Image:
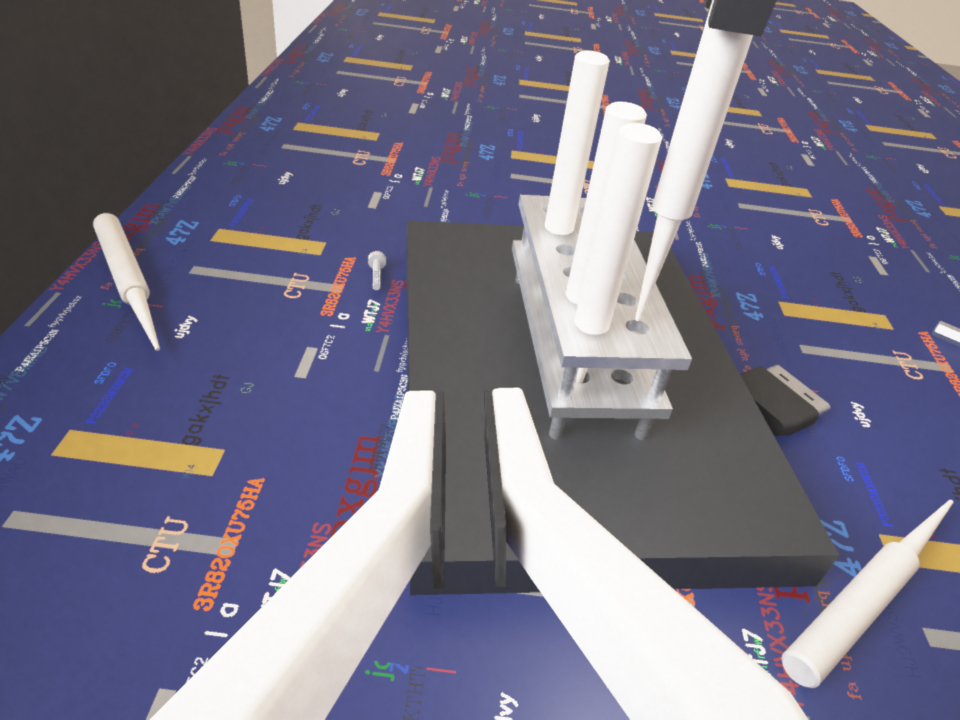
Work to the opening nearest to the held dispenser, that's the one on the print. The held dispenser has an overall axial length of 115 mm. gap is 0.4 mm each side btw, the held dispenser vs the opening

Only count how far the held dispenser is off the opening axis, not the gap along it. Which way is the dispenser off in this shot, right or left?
It's off to the left.
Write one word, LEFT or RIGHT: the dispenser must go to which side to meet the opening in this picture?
RIGHT
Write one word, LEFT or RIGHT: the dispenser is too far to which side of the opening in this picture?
LEFT
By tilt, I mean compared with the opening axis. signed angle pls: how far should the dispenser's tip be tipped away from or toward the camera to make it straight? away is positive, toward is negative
-2°
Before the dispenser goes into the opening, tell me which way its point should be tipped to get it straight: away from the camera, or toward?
Toward
